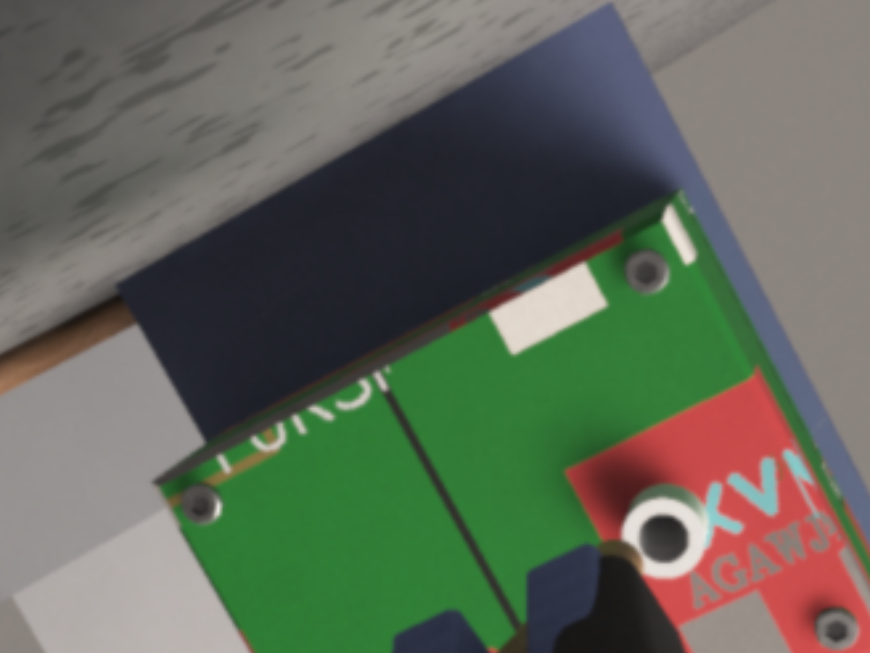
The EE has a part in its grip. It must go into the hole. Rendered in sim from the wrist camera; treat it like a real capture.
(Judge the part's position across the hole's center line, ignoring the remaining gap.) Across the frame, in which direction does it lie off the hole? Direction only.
left
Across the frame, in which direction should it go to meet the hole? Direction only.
right
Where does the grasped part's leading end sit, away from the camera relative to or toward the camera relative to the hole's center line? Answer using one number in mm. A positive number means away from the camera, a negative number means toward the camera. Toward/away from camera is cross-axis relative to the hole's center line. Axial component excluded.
-7
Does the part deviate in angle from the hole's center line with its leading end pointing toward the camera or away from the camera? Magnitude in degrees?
Unclear from this view: probably between 19 degrees toward and 25 degrees away. A closer look or another angle would help.
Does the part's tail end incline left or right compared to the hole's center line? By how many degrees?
Unclear from this view: probably between 22 degrees left and 22 degrees right. A closer look or another angle would help.
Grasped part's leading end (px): x=615, y=567
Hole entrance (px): x=663, y=538
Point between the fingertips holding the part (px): x=531, y=646
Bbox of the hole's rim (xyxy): [637, 513, 689, 563]
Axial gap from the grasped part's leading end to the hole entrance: 36 mm
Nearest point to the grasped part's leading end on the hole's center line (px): x=638, y=642
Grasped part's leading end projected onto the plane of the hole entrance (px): x=645, y=475
